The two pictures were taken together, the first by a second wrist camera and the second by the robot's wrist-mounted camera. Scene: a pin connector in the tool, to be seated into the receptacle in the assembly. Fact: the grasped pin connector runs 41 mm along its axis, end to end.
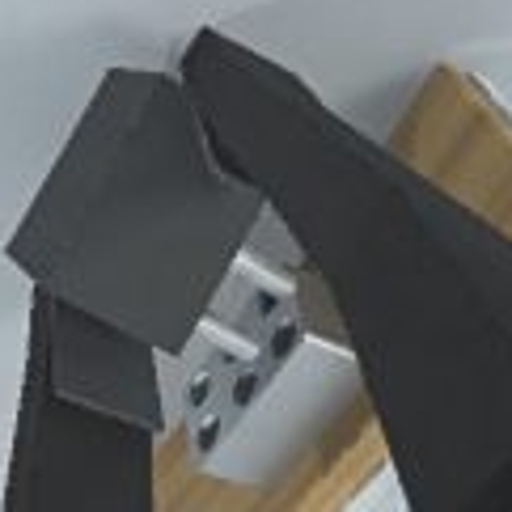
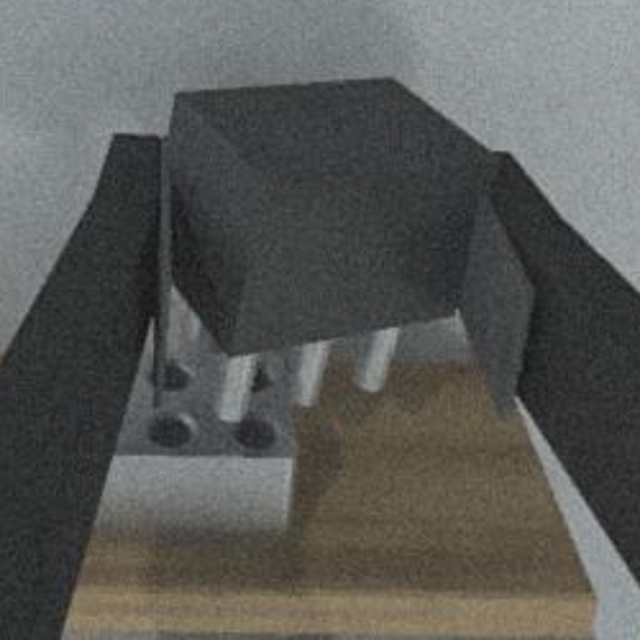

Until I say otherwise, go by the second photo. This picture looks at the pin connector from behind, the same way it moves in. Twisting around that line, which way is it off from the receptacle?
Counterclockwise.
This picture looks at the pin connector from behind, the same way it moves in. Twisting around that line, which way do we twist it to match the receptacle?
Clockwise.
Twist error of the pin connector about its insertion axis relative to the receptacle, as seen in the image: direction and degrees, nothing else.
counterclockwise 25°
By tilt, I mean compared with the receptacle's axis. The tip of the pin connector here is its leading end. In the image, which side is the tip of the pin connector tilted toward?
Left
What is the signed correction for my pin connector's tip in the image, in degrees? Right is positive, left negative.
7°
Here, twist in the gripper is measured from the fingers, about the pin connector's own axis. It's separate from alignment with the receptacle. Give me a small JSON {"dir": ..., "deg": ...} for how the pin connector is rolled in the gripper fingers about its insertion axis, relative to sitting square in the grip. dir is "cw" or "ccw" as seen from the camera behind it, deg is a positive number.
{"dir": "ccw", "deg": 25}
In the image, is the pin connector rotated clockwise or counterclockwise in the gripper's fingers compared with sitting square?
counterclockwise
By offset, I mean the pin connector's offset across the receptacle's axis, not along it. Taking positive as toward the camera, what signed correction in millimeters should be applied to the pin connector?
+5.6 mm
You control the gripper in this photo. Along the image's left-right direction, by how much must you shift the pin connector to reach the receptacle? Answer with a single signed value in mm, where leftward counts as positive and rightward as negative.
+15.7 mm
